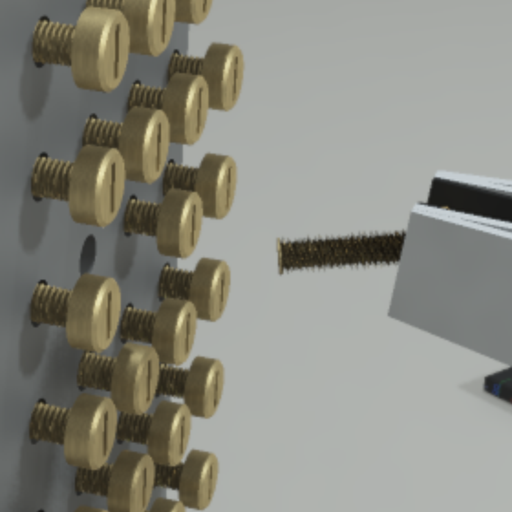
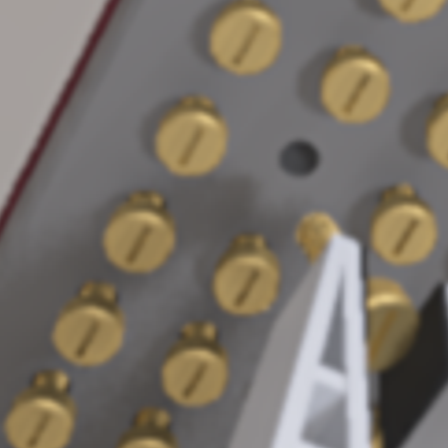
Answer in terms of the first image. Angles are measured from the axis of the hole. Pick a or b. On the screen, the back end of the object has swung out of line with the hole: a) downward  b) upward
b
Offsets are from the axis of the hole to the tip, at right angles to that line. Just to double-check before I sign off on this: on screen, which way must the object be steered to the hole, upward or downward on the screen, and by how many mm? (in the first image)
Downward, 5.1 mm
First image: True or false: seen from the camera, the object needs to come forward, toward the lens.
False
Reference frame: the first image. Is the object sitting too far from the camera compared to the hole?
No
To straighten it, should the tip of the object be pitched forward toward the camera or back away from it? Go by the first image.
The tip should be pitched back away from the camera.
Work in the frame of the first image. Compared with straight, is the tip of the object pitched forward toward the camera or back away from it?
The tip is pitched forward toward the camera.
